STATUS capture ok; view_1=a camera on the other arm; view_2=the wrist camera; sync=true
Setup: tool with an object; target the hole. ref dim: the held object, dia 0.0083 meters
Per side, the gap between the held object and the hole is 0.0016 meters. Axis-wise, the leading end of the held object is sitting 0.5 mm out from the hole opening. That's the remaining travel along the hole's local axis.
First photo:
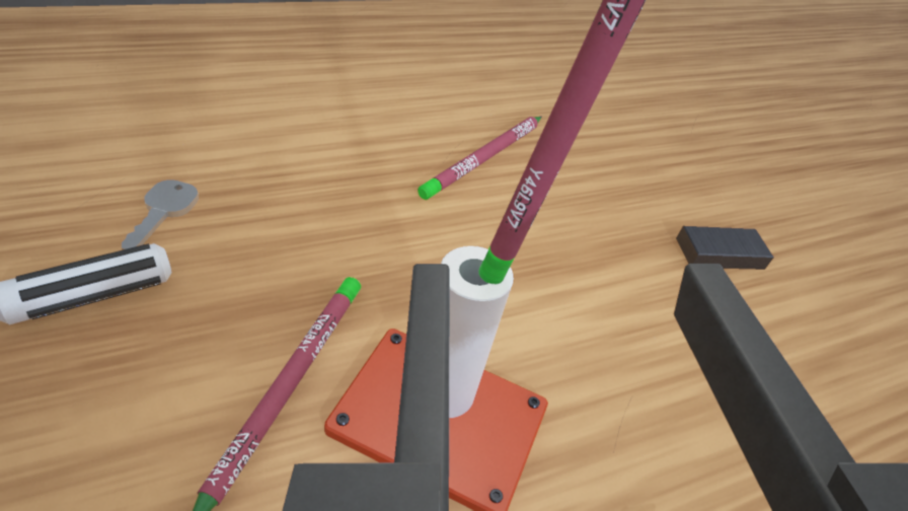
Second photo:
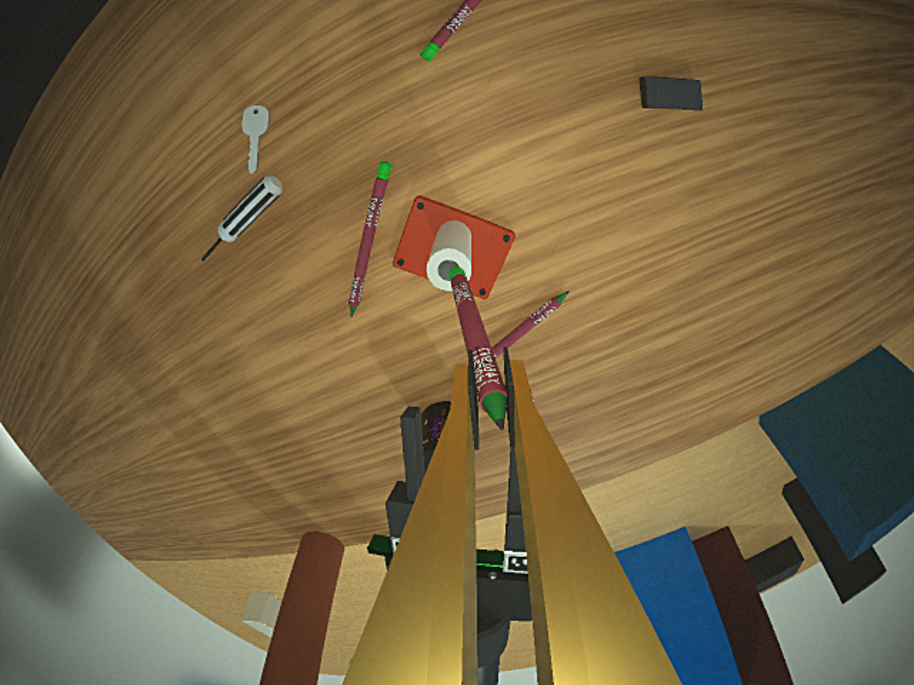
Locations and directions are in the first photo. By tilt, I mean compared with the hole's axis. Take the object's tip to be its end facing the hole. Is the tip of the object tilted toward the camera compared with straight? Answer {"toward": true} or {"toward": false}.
{"toward": true}
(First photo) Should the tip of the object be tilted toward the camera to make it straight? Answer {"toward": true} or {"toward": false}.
{"toward": false}
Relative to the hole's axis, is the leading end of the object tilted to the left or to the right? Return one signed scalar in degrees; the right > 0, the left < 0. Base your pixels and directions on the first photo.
-7
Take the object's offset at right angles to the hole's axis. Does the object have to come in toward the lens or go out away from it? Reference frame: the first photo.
out
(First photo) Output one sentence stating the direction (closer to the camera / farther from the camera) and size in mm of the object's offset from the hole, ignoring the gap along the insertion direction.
The object is 1.0 mm closer to the camera.
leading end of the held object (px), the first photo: [490, 276]
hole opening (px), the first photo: [477, 271]
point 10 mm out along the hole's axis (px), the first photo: [483, 249]
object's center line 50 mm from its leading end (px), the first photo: [553, 146]
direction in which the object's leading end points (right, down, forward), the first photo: [-0.28, 0.68, 0.68]
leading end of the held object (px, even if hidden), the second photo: [456, 274]
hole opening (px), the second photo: [448, 270]
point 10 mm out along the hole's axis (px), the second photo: [447, 277]
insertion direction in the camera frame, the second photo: [0.01, -0.49, 0.87]
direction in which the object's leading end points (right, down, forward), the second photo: [-0.12, -0.48, 0.87]
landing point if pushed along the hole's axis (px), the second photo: [456, 273]
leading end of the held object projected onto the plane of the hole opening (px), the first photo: [490, 277]
